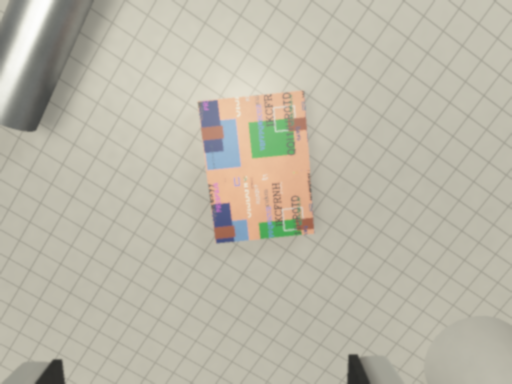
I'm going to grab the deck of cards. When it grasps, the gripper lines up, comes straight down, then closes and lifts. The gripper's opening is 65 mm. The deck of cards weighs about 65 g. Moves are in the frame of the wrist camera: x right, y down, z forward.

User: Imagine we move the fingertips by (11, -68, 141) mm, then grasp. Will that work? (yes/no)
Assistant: yes
